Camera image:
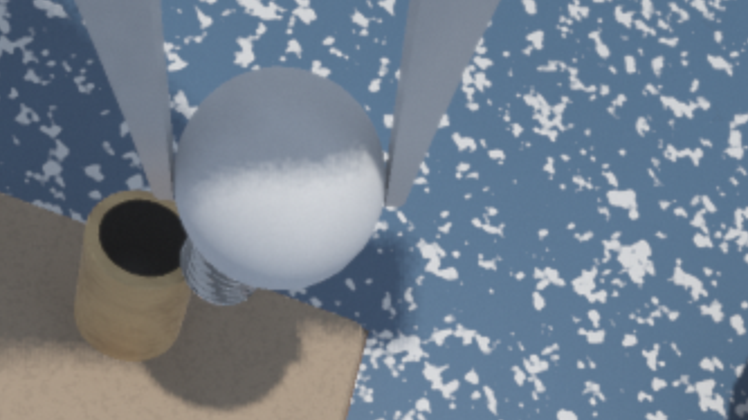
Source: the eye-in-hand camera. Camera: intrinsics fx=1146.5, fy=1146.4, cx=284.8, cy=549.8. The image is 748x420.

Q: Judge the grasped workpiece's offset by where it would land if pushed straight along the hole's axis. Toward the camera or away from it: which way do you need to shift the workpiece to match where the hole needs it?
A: Away
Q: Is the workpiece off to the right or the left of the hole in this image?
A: The right
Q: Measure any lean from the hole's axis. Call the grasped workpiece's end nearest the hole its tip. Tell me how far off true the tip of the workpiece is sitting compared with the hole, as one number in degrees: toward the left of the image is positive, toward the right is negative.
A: 7°
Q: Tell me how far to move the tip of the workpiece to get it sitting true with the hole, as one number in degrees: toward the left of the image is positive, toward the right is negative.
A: -7°
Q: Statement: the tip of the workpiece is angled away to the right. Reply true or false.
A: false
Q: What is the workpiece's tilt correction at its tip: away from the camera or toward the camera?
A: The tip needs 11° toward the camera.
